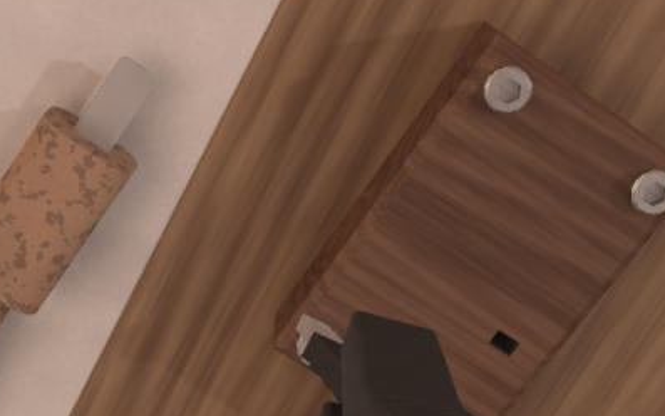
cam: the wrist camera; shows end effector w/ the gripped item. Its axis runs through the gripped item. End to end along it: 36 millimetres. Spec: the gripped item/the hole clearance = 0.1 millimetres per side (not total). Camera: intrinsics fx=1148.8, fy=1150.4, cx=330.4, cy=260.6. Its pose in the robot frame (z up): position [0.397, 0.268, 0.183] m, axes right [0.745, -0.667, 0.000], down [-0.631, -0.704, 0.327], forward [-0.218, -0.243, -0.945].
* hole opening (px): [504, 343]
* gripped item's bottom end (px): [310, 326]
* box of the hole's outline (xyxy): [489, 331, 518, 355]
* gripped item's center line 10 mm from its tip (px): [331, 349]
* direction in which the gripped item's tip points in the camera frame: [-0.27, -0.23, 0.93]
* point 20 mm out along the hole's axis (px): [524, 399]
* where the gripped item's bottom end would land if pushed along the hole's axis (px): [313, 258]
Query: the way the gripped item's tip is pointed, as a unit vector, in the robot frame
[-0.26, 0.12, -0.96]
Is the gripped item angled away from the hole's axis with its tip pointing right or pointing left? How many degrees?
17° left
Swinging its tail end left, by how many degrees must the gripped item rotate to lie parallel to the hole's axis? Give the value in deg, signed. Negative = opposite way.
17
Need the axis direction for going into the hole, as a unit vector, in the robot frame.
[0.00, 0.00, -1.00]
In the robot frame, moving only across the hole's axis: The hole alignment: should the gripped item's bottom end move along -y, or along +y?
-y
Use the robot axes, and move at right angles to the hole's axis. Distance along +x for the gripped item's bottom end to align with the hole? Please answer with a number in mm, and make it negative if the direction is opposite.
12.9
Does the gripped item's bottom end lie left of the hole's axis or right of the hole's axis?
left
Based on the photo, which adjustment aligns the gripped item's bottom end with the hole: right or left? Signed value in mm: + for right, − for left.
26.7
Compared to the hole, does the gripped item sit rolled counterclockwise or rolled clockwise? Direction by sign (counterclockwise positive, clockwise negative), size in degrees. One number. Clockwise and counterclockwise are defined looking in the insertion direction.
5
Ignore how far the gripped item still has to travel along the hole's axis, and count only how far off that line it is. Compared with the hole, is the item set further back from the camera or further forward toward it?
Further forward
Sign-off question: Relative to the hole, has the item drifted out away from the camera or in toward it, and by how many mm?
In toward the camera, 19.5 mm
